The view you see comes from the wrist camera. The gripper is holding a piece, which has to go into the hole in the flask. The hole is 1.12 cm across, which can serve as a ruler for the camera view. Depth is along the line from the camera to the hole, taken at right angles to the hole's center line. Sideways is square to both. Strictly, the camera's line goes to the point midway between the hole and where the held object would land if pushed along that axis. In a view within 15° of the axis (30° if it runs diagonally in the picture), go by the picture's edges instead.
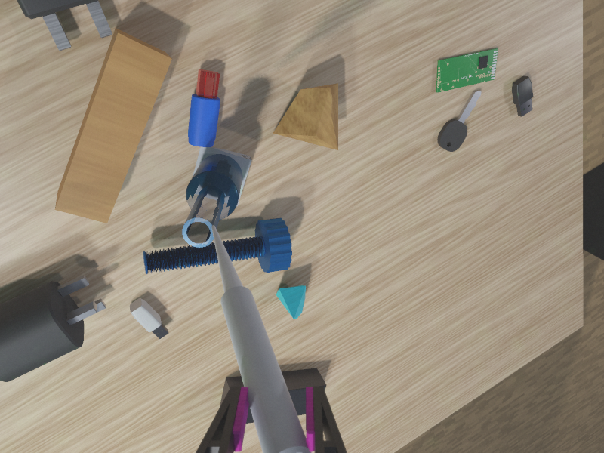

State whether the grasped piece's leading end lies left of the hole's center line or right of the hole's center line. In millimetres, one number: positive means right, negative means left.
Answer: +5.4

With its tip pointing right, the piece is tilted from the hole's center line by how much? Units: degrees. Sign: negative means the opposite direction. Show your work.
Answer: Tip at (213, 226)
50 mm back along its center line: (235, 296)
If it were straight, that would be at (196, 279)
The difference has a component of 43.0 px right
At about 2.81 px/mm, that's 43.0 / 2.81 = 15.3 mm
Its rear end leans asin(15.3 / 50) = 18° that way, so its tip points left
Final answer: -18

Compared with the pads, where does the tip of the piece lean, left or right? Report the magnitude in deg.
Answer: 19° left

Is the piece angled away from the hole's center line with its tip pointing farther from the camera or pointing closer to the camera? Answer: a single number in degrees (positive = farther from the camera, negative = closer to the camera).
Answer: -4

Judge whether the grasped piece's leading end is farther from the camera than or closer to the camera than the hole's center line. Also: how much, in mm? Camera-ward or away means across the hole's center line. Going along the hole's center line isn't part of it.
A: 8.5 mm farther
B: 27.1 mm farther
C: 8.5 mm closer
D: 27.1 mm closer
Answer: C

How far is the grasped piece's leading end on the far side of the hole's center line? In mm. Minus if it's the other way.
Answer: -8.5
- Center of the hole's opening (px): (198, 232)
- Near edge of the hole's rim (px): (202, 222)
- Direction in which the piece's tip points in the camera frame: [-0.32, -0.51, 0.80]
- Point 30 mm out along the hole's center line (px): (188, 260)
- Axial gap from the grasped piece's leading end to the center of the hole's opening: 7.6 mm
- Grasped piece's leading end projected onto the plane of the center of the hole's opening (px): (215, 220)
